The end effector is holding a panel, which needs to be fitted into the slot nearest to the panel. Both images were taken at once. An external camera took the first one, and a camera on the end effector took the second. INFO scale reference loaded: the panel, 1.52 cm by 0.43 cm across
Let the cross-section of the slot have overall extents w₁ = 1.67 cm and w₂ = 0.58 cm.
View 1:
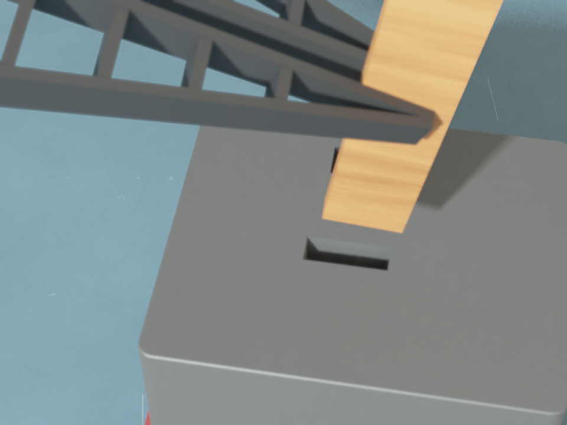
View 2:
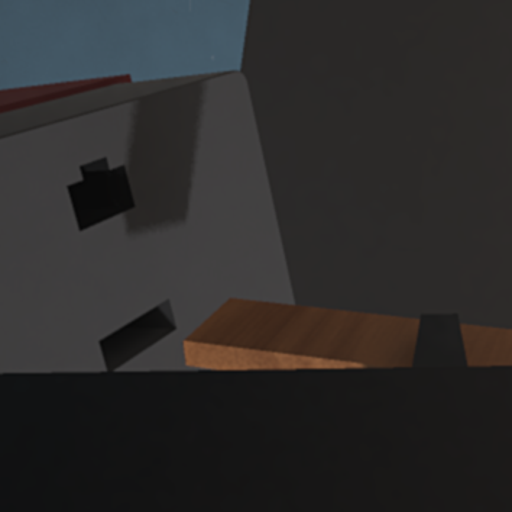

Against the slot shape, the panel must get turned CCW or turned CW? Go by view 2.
CW
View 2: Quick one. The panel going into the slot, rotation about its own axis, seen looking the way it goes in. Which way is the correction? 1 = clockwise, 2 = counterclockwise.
1
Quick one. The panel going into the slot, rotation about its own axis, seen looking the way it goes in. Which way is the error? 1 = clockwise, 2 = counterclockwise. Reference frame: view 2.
2
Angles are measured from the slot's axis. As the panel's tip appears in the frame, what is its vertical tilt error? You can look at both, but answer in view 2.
Tip tilted up
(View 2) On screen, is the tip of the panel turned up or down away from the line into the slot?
up
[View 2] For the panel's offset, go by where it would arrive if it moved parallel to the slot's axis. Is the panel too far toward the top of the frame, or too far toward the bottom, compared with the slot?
Too far toward the top
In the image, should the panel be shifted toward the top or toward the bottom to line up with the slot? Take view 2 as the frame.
Toward the bottom
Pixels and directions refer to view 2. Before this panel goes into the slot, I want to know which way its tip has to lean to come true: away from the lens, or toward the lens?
Away from the lens
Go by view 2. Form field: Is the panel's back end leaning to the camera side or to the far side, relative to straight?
The back end leans 11° to the far side.
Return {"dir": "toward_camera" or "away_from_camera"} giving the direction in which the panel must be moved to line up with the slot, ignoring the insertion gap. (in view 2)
{"dir": "toward_camera"}
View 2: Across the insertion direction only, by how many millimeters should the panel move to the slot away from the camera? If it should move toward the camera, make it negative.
-2.3 mm
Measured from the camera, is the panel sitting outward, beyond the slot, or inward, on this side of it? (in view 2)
Outward
